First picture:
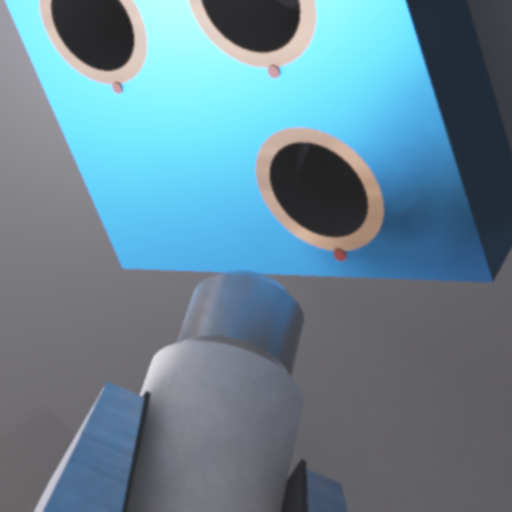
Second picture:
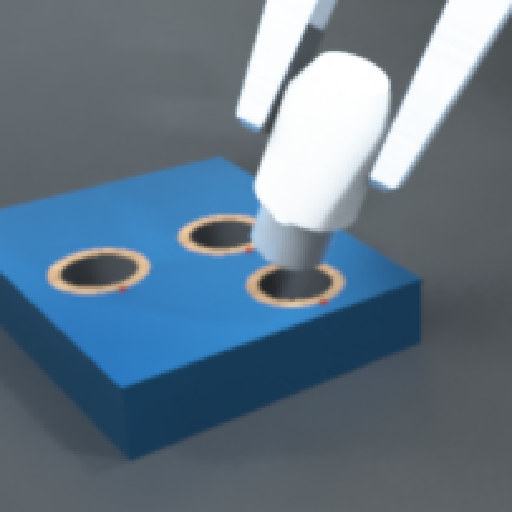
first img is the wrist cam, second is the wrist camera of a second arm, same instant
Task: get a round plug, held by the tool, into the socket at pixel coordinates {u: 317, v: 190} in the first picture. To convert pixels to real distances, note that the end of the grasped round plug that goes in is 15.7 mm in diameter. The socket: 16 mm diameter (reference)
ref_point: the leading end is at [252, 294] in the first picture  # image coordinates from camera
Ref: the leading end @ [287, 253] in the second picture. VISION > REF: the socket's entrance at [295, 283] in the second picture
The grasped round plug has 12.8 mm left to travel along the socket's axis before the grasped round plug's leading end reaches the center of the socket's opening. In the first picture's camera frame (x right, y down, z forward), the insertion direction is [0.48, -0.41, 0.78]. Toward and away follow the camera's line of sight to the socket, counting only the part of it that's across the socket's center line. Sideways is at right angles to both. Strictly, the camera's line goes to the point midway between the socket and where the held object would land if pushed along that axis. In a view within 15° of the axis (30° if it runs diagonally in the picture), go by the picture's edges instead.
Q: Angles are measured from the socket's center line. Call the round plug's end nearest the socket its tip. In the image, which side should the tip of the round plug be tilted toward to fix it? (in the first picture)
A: Right

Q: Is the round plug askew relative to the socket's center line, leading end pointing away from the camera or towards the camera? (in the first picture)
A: towards

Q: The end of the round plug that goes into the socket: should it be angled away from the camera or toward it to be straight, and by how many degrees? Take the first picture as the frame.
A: Away from the camera, 3.4°

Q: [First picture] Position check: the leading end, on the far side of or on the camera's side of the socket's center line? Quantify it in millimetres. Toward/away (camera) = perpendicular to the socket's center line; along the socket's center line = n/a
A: far side, 11 mm

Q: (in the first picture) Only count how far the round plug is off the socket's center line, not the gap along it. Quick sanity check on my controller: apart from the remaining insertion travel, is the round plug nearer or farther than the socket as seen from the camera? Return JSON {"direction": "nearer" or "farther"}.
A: {"direction": "farther"}
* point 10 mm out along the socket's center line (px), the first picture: [283, 230]
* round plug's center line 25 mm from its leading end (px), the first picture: [203, 469]
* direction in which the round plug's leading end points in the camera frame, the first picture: [0.20, -0.65, 0.74]
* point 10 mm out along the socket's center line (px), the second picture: [293, 241]
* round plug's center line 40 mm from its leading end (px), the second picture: [348, 85]
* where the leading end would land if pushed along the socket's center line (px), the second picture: [289, 308]
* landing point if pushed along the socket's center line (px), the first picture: [296, 241]
